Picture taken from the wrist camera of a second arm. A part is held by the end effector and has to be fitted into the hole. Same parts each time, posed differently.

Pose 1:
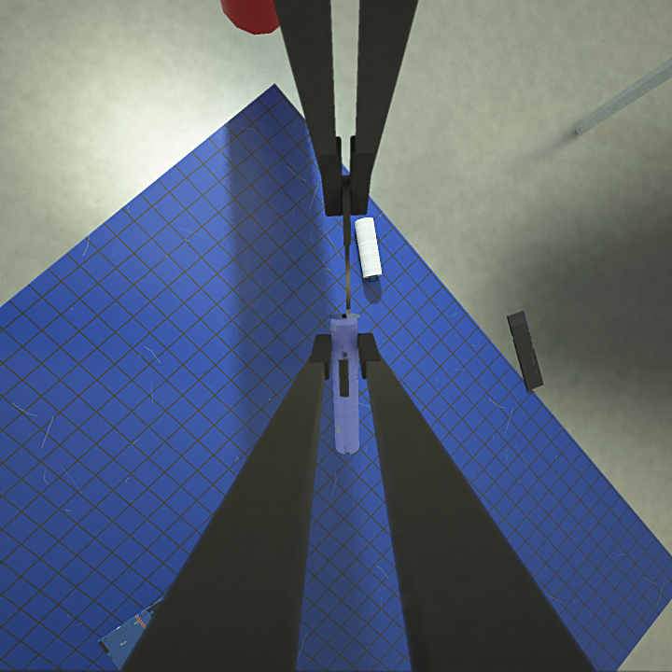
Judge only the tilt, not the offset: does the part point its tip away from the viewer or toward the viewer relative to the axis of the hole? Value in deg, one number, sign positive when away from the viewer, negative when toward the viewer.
0
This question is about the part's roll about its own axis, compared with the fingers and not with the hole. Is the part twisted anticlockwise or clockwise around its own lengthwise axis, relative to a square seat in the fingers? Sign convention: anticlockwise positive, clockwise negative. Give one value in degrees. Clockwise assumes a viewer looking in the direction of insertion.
0
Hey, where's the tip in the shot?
(348, 313)

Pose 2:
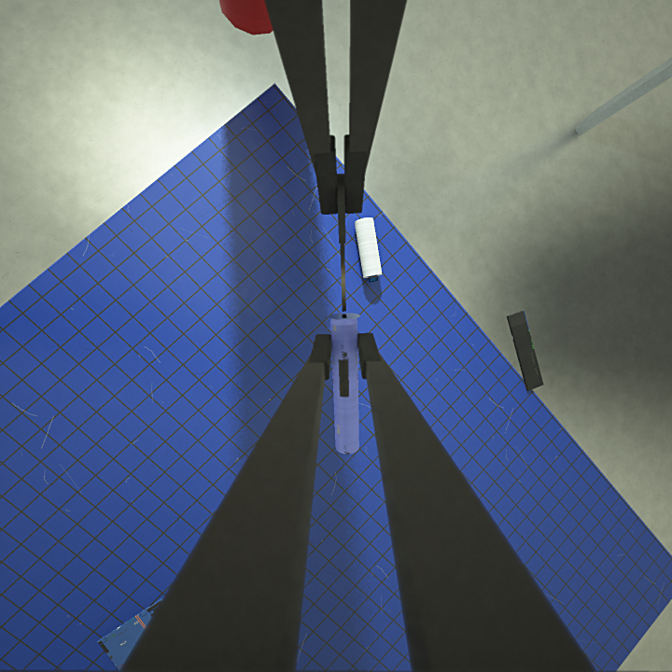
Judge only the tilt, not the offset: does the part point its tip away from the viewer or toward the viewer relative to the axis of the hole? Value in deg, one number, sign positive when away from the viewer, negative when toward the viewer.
0
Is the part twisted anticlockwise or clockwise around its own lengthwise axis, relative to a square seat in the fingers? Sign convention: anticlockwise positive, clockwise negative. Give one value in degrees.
0
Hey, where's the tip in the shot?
(344, 310)

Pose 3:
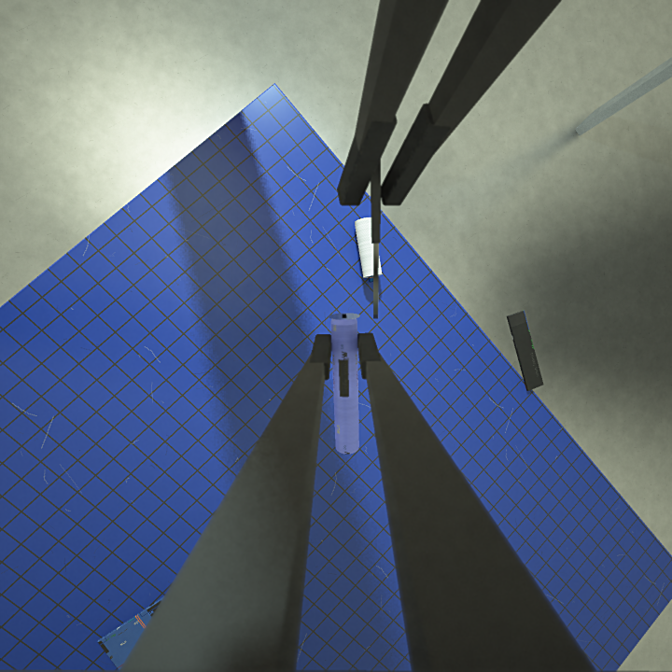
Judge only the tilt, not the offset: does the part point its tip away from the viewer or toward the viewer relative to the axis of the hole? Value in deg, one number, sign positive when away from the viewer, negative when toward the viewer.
8
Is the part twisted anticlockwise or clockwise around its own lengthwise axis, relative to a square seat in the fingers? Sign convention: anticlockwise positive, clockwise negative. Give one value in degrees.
-24
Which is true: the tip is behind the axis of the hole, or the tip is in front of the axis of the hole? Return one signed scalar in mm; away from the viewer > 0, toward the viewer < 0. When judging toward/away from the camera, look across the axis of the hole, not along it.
-16
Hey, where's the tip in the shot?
(375, 317)

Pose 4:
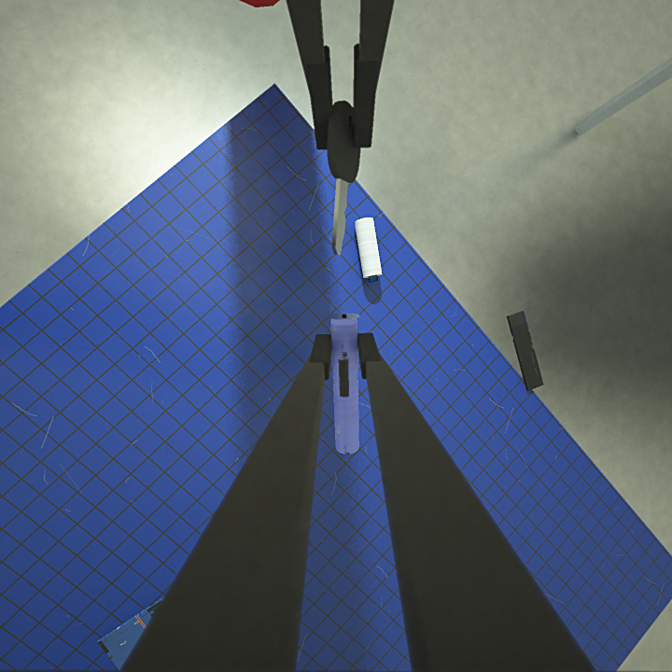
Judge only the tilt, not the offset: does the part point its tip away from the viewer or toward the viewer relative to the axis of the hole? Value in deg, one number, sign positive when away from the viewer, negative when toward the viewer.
2
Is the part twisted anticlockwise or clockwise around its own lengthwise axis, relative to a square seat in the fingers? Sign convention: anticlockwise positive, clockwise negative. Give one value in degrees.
-23
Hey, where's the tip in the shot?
(337, 254)

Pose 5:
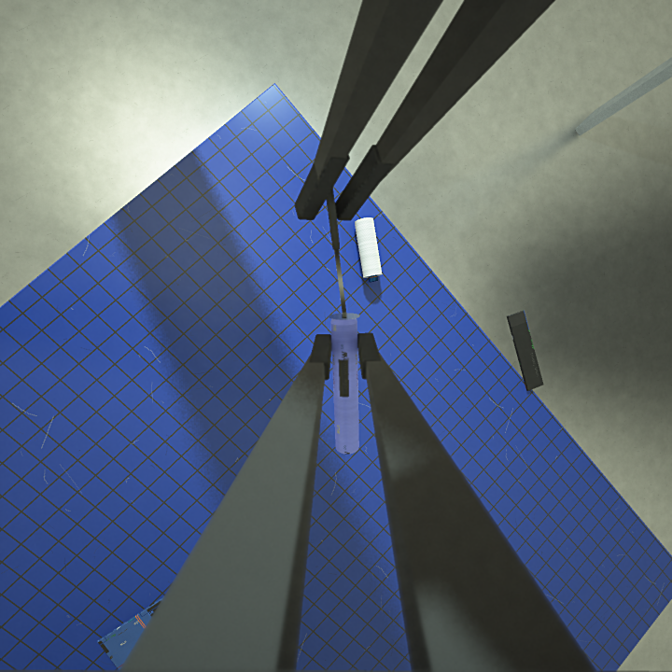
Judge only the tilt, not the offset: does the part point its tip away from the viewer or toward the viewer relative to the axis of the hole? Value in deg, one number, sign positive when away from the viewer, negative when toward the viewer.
0
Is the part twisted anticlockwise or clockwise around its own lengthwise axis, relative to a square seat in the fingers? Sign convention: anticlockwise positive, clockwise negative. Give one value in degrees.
-28
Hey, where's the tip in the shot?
(344, 316)

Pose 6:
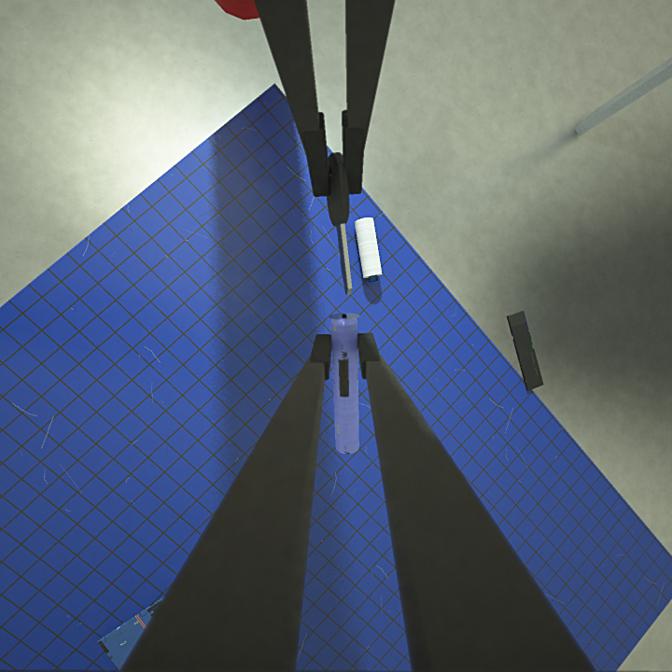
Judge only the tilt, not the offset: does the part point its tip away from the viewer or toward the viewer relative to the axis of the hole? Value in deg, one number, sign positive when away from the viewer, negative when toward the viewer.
0
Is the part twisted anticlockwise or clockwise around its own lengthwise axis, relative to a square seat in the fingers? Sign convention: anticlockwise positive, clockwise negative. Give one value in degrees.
14
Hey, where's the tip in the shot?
(348, 294)

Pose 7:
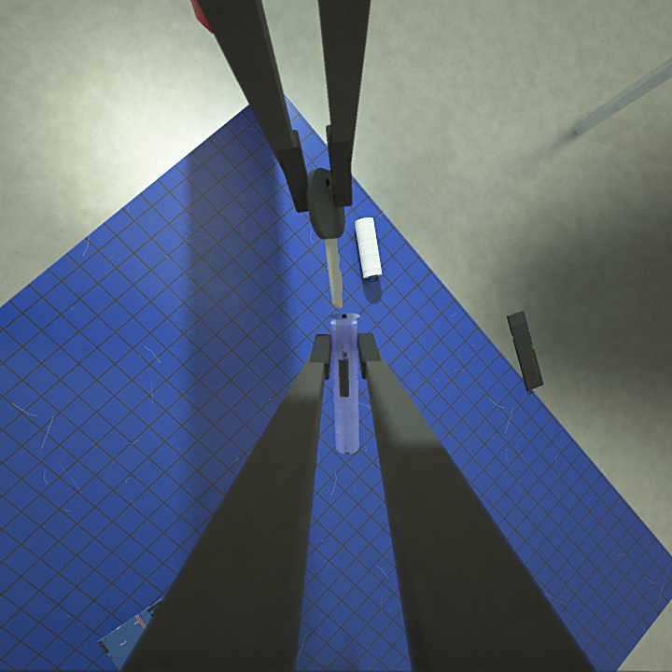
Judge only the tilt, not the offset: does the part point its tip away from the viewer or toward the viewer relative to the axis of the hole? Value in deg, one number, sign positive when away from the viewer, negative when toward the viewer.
0
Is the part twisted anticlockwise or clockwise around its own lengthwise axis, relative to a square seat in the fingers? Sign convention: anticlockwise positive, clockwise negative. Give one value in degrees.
-25
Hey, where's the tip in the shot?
(339, 307)

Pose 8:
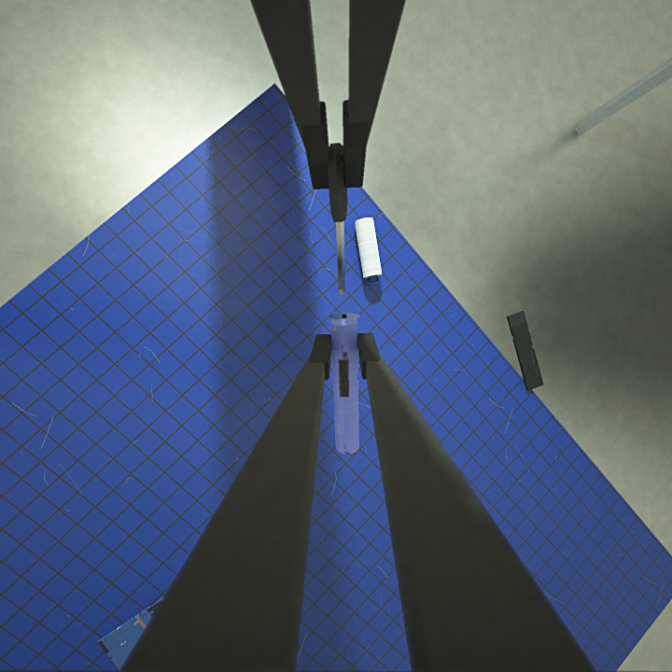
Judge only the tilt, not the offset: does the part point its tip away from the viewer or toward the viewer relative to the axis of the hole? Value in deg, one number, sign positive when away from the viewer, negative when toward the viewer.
8
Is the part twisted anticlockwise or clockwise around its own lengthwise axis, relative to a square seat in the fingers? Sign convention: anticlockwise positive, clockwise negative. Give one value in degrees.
-9
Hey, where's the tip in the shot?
(342, 293)
